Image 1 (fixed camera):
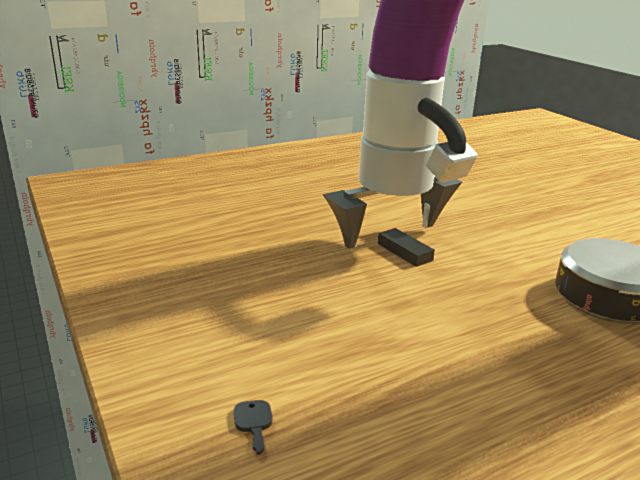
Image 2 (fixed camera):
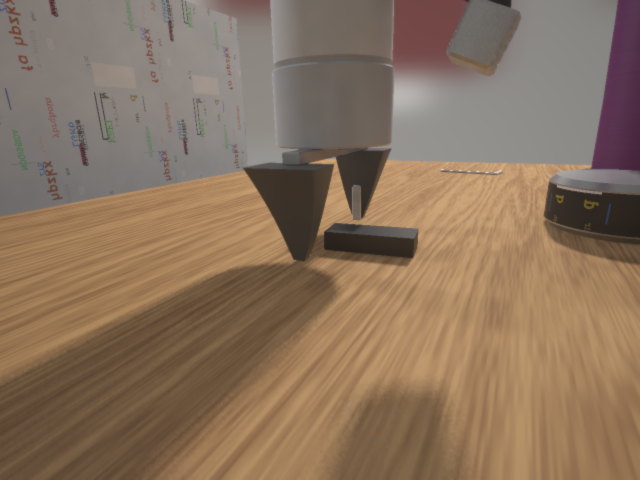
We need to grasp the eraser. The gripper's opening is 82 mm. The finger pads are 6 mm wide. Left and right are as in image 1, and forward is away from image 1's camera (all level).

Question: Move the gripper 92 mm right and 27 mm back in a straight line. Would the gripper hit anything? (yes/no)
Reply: yes
